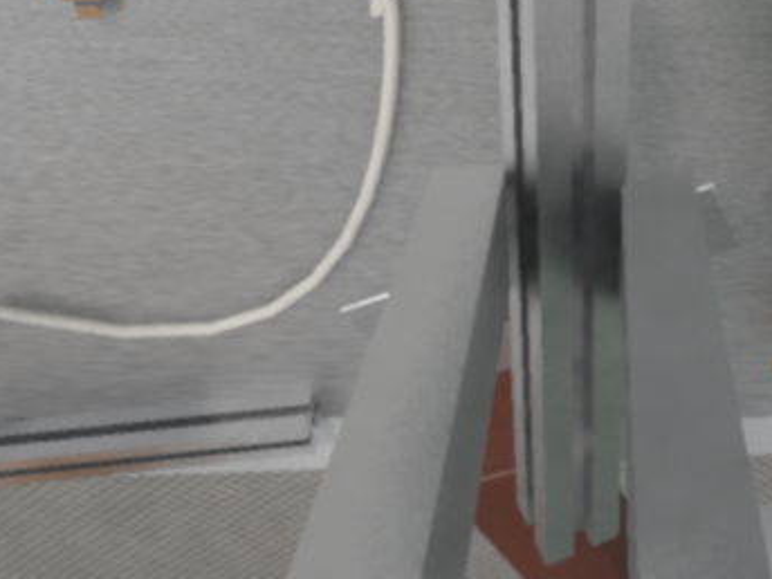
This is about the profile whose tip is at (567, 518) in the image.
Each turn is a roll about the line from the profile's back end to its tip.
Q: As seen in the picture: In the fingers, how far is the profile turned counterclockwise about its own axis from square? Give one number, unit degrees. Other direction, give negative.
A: 26
